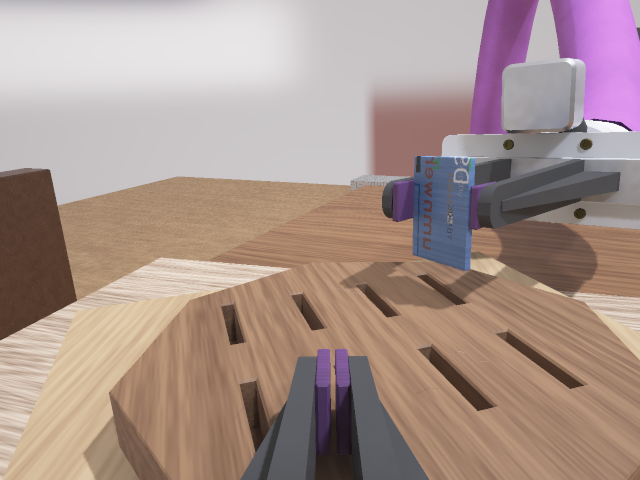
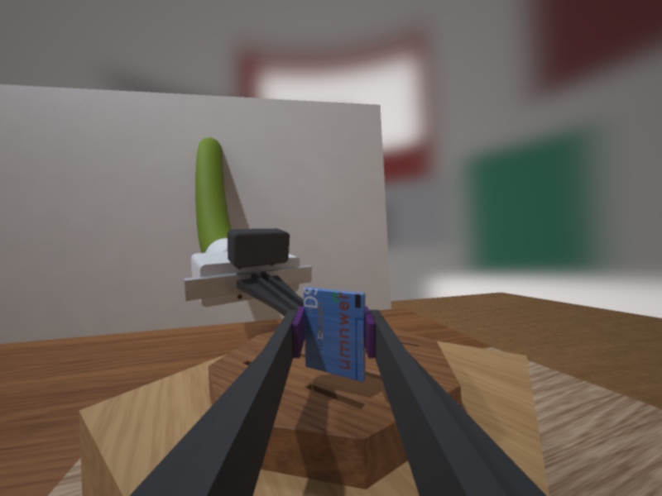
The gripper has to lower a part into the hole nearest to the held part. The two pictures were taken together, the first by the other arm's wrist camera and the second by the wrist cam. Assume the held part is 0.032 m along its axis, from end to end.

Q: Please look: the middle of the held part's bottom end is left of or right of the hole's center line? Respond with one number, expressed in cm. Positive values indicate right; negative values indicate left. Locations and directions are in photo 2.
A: 0.07

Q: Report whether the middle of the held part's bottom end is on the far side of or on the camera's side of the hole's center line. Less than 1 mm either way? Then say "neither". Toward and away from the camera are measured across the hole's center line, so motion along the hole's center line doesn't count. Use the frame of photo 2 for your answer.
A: neither

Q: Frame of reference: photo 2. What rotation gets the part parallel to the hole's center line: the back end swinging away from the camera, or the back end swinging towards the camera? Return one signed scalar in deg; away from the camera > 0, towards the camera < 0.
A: 6

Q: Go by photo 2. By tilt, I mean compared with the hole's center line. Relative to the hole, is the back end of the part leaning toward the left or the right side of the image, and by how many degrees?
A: Toward the right side, 2 degrees

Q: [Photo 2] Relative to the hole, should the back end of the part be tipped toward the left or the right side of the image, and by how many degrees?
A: Toward the left side, 2 degrees

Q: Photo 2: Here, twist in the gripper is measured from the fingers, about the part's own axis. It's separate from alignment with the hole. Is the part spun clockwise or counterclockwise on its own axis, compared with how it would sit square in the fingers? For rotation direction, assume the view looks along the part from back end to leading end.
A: clockwise

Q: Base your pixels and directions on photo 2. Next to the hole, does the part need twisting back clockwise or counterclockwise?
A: clockwise
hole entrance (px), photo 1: (440, 287)
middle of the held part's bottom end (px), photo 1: (439, 262)
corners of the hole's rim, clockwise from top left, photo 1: (416, 274), (426, 272), (468, 302), (457, 304)
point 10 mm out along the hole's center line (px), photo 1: (441, 257)
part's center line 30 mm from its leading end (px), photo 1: (442, 163)
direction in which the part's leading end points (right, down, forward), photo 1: [0.01, 0.98, 0.20]
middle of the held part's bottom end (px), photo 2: (334, 372)
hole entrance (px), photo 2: (333, 394)
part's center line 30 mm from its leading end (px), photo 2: (332, 295)
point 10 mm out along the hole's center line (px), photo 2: (331, 367)
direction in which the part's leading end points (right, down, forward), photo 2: [0.02, 1.00, 0.09]
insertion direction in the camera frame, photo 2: [0.05, 1.00, -0.01]
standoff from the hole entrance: 0.81 cm
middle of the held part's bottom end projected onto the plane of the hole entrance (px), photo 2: (335, 394)
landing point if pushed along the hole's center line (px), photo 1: (438, 286)

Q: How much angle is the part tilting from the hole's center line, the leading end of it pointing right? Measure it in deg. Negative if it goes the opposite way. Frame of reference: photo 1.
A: 0

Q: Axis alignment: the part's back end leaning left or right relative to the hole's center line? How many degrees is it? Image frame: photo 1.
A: 0 deg

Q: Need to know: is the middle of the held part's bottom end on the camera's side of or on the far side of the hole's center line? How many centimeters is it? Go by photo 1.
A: far side, 0.04 cm
